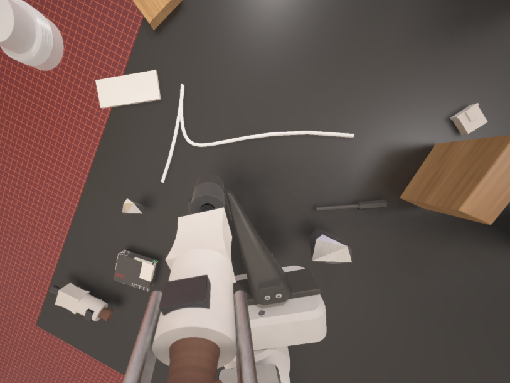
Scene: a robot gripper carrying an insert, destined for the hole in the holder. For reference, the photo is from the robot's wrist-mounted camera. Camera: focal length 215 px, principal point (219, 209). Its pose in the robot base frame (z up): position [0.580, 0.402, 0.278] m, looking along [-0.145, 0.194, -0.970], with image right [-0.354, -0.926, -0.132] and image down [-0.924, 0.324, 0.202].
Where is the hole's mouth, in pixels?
(207, 210)
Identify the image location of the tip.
(207, 211)
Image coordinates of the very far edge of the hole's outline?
(207, 216)
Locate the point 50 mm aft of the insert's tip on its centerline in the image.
(201, 279)
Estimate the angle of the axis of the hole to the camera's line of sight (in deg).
31°
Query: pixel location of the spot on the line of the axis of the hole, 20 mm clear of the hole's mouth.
(205, 230)
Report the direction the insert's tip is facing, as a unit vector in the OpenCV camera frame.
[0.00, -0.51, 0.86]
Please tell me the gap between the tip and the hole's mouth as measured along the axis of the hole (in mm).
1.1 mm
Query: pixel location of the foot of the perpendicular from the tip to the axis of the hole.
(207, 211)
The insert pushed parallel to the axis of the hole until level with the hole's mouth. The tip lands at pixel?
(207, 210)
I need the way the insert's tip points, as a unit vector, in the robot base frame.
[0.35, 0.00, -0.94]
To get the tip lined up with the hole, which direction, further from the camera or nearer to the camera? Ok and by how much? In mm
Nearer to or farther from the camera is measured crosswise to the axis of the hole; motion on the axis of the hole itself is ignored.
0.0 mm
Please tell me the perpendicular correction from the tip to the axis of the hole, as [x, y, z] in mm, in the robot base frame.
[0.0, -0.1, 0.0]
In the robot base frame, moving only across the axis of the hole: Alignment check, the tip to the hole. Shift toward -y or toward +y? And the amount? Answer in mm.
-y, 0.1 mm
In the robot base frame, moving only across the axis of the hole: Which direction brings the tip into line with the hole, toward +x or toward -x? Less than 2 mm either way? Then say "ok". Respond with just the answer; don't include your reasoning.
ok
